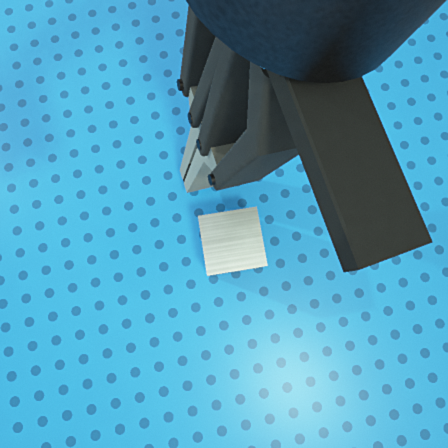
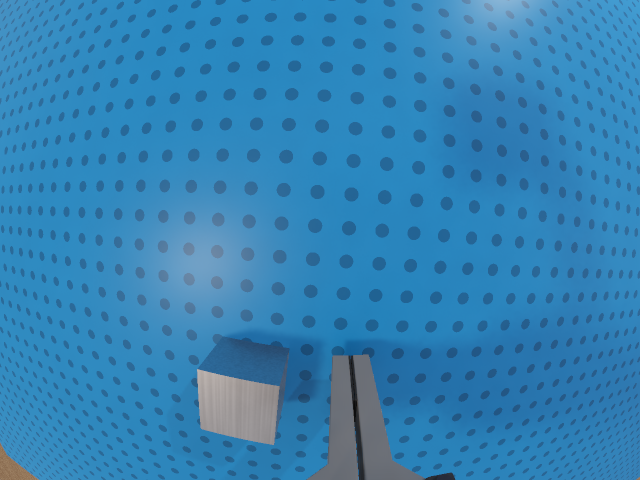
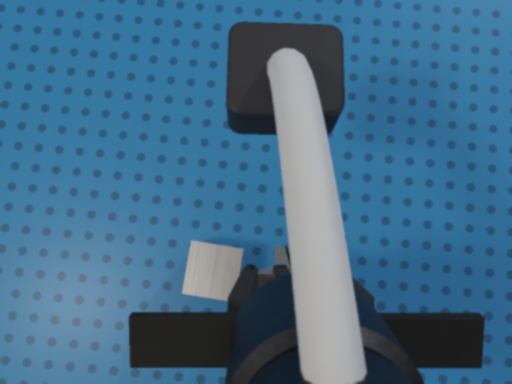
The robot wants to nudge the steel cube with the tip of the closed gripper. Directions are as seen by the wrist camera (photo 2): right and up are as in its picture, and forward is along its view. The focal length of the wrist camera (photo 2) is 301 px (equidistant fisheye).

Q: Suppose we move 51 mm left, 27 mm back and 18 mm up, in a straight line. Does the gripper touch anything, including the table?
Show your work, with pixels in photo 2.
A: Path of the gripper's tip: [349, 370] to [198, 346]
Height above the table: 9 mm to 34 mm
After 22 mm, a finger hits the steel cube at [278, 386].
Answer: Yes

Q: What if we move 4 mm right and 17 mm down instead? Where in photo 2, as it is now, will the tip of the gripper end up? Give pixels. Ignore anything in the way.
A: [357, 404]
